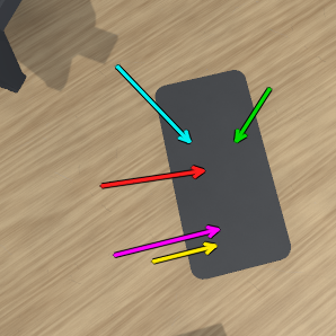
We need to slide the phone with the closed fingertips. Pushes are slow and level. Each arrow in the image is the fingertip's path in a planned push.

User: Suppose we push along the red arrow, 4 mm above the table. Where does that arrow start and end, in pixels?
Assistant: From [102, 185] to [202, 170]

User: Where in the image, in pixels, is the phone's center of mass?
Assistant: [220, 169]

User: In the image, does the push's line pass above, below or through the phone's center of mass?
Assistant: Through it

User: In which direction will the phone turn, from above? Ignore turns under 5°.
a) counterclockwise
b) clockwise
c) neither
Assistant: c
